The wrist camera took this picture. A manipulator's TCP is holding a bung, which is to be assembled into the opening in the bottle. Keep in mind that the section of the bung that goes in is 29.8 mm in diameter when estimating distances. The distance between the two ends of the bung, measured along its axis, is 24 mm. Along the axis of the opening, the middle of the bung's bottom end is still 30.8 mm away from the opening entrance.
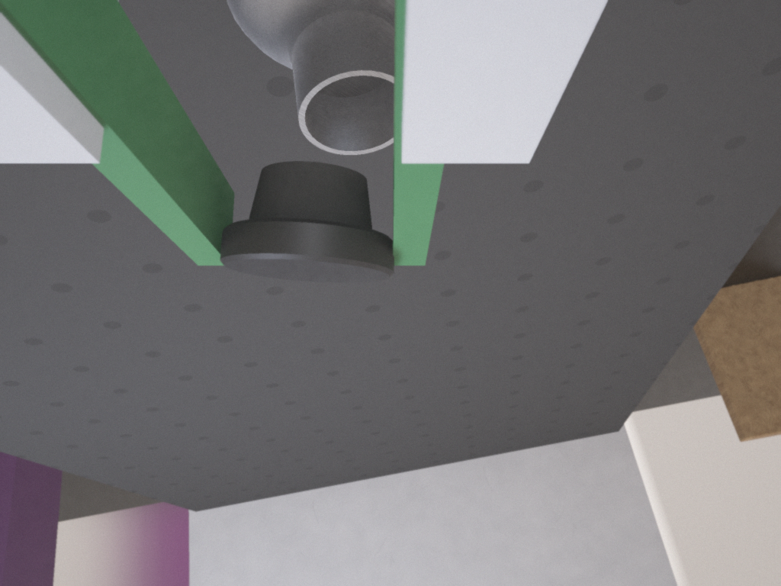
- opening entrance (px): (357,116)
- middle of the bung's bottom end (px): (314,177)
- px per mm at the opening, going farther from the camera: 2.4
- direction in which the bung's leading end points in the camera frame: [0.05, -0.99, 0.10]
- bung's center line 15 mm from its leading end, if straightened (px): (320,227)
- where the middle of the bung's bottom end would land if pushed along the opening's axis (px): (303,86)
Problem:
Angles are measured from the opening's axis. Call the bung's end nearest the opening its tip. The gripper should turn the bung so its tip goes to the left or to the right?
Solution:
So the tip goes to the left.
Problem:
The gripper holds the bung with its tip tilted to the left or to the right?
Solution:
The tip is tilted to the right.
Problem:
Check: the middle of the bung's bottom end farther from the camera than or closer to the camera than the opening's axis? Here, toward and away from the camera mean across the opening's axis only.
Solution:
closer
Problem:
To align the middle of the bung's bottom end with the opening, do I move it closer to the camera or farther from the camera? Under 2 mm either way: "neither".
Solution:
farther
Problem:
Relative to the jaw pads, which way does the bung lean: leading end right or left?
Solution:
right
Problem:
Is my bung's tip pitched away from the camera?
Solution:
No.
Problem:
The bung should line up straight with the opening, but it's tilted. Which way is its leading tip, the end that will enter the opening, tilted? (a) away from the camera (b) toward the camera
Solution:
b
